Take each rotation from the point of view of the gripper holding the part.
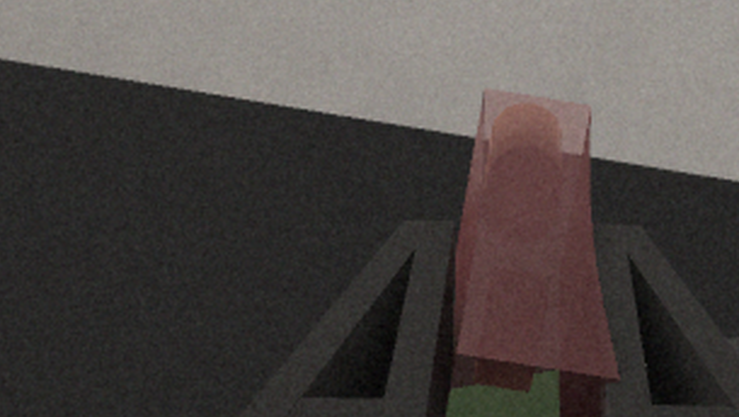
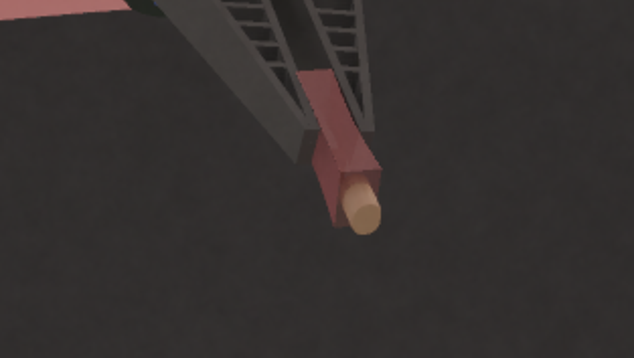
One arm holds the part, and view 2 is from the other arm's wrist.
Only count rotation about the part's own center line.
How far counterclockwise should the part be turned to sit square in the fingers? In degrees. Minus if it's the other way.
8

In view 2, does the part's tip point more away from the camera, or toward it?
toward
